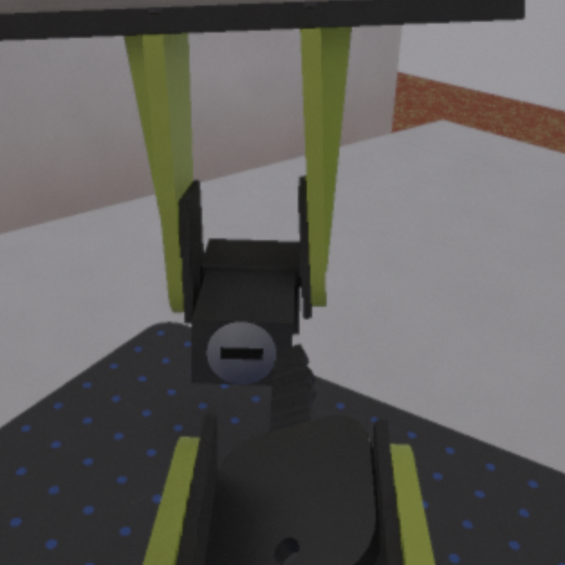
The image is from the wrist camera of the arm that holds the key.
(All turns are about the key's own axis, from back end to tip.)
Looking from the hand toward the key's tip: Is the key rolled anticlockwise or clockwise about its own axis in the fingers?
anticlockwise

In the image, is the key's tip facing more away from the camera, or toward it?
away
